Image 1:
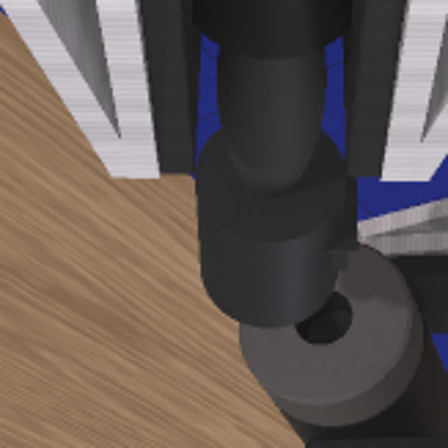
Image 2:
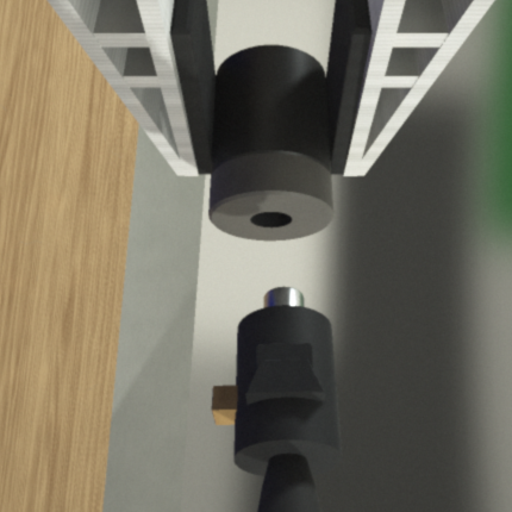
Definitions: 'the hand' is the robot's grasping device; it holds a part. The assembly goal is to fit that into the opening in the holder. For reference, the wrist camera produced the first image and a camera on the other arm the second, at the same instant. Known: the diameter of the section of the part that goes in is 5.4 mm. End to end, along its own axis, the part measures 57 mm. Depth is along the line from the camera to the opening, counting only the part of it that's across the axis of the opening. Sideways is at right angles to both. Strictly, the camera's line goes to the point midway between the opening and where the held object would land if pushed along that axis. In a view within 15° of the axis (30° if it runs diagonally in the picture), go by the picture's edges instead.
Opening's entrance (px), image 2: (271, 219)
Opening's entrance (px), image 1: (323, 317)
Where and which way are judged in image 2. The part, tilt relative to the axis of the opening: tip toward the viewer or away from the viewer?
Away
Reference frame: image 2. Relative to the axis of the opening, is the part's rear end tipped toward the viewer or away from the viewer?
Toward
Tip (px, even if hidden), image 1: (268, 288)
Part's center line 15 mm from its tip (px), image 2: (286, 412)
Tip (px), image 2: (283, 297)
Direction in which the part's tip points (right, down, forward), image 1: [-0.01, 0.56, 0.83]
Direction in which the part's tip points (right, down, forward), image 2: [-0.01, -0.69, 0.72]
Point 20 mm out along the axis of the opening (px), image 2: (271, 374)
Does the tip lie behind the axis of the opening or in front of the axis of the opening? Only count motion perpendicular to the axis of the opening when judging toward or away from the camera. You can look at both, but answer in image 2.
Behind
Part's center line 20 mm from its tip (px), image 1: (270, 174)
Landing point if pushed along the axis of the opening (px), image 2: (282, 226)
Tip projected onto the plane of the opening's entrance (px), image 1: (298, 334)
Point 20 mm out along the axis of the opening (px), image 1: (263, 216)
